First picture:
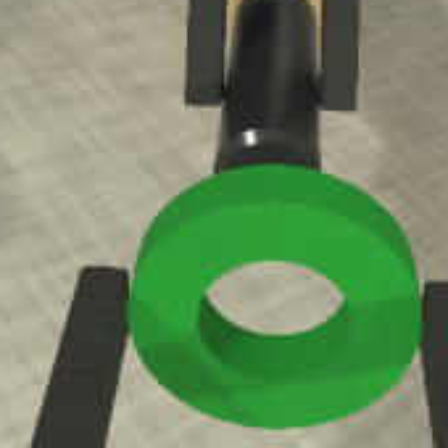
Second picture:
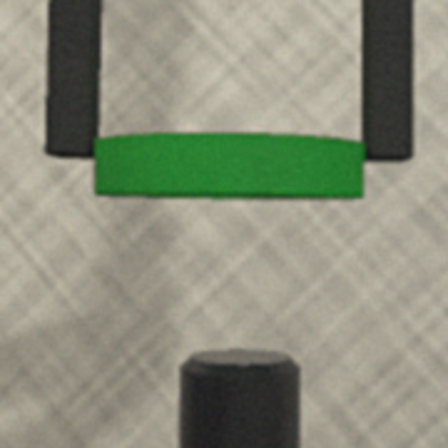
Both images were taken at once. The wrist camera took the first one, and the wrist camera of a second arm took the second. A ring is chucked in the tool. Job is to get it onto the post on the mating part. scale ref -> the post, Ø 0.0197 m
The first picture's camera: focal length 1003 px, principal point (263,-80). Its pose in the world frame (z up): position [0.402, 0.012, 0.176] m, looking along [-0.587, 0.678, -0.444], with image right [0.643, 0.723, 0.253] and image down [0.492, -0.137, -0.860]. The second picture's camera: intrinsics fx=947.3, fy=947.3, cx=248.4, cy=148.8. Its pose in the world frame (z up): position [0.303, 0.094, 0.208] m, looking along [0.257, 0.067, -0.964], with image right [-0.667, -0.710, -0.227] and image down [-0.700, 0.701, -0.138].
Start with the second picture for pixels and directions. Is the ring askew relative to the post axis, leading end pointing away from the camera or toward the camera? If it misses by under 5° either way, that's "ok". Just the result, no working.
ok

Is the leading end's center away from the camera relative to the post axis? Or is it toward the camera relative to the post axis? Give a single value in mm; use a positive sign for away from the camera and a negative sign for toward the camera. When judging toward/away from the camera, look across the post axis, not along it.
-1

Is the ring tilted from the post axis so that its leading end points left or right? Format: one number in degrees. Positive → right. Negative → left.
0
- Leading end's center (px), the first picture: (275,279)
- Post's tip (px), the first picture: (267,180)
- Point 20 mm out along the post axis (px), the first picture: (263,257)
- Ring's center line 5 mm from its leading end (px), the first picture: (274,302)
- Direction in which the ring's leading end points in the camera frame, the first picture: [0.03, -0.39, 0.92]
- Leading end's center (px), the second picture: (229,197)
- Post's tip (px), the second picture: (240,356)
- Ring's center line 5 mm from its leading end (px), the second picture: (229,167)
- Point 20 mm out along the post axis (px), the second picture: (241,231)
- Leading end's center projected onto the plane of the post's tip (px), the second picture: (227,356)
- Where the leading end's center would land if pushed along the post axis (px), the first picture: (278,177)

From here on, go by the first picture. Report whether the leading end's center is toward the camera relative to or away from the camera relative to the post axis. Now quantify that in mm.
Toward, 1 mm
